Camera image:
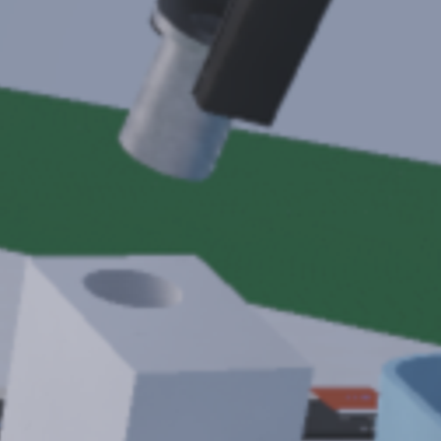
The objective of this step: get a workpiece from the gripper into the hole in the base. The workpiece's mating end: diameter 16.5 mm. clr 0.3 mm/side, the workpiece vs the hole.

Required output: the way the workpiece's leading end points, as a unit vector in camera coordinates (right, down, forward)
[-0.38, 0.86, 0.34]
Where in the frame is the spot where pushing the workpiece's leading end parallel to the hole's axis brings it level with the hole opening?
[143, 286]
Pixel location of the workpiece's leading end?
[165, 154]
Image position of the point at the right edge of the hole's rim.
[182, 296]
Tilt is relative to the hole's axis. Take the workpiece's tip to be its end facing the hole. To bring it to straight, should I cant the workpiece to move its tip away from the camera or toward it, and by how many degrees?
Tip toward the camera, 4°
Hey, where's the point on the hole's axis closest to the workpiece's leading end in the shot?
[154, 156]
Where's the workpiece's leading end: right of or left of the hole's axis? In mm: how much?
right, 1.8 mm
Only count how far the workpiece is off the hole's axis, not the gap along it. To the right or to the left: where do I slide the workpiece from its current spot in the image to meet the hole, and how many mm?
To the left, 1.8 mm
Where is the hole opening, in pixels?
[132, 288]
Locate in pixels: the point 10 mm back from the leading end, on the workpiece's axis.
[187, 102]
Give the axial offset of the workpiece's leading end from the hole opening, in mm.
24.0 mm
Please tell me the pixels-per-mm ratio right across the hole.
5.9
